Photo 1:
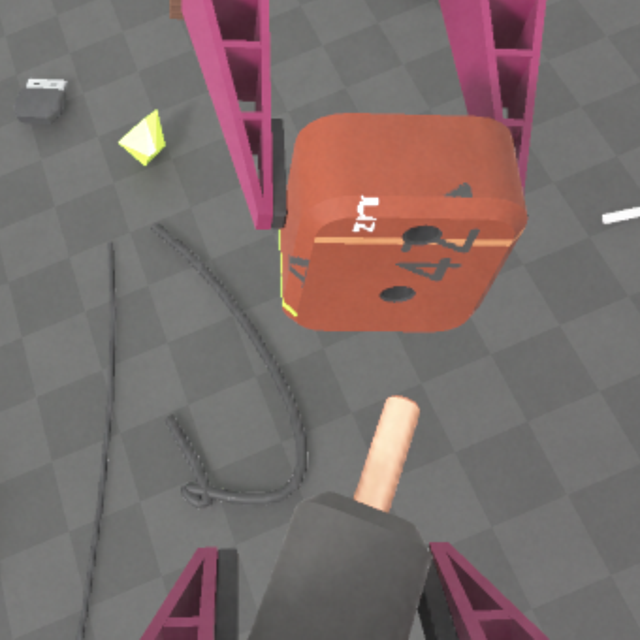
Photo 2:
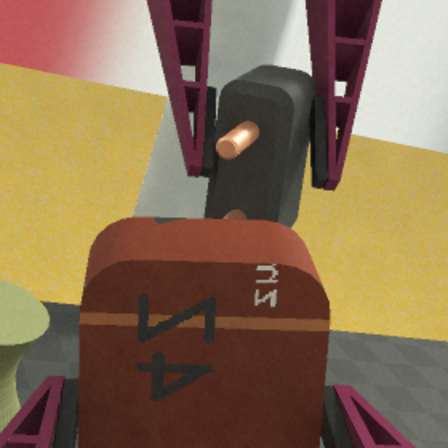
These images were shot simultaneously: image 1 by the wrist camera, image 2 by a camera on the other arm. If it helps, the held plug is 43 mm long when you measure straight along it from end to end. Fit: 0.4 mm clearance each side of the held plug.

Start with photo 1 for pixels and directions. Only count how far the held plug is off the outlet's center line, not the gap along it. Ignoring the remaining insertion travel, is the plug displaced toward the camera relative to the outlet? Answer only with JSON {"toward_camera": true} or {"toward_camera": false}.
{"toward_camera": true}
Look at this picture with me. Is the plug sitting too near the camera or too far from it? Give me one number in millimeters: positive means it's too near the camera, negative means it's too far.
+9.4 mm
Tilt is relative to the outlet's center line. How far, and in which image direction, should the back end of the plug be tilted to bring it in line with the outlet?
22° to the right
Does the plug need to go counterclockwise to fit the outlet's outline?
No
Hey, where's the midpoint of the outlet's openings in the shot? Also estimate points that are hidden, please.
(409, 266)
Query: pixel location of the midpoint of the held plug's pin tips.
(395, 426)
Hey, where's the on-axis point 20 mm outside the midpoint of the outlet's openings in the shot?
(423, 388)
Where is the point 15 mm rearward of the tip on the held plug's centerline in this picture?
(360, 535)
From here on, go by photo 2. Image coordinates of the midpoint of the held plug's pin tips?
(220, 196)
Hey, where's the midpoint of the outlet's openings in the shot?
(190, 311)
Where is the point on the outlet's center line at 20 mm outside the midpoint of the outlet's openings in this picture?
(185, 255)
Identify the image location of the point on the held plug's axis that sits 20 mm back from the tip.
(249, 170)
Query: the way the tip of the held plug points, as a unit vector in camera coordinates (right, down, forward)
[-0.38, 0.14, -0.91]
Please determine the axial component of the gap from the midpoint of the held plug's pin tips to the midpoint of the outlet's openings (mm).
28.8
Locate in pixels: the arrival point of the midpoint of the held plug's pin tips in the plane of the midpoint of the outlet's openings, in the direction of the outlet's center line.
(234, 265)
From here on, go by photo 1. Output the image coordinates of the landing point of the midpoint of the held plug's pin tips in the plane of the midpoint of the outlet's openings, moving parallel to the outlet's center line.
(376, 239)
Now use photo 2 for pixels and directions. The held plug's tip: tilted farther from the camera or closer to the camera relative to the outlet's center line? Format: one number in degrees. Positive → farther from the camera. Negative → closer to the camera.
-7
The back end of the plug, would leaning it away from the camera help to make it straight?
No
